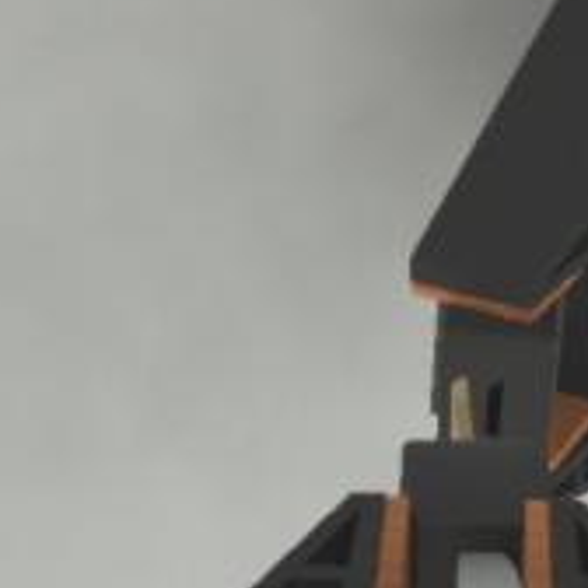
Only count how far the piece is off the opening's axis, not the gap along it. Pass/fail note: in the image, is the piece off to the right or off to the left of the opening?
Off to the left
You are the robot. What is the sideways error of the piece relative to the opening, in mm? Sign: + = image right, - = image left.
-3.7 mm
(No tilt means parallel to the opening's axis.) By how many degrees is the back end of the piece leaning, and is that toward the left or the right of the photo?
5.5°, toward the right.
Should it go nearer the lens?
No
